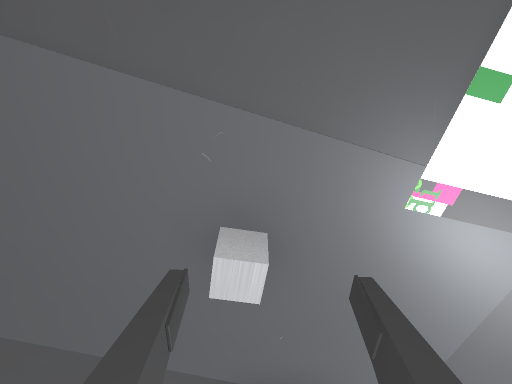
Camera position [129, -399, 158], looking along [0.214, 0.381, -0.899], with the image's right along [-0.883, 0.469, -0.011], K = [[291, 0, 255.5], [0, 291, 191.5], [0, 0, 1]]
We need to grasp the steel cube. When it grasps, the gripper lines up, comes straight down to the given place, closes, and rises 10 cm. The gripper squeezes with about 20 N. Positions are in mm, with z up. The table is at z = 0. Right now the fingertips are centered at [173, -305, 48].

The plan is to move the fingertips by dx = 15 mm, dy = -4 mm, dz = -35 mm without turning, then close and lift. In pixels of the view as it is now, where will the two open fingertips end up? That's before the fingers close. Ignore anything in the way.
[177, 243] and [309, 248]

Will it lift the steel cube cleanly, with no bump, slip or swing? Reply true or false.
true
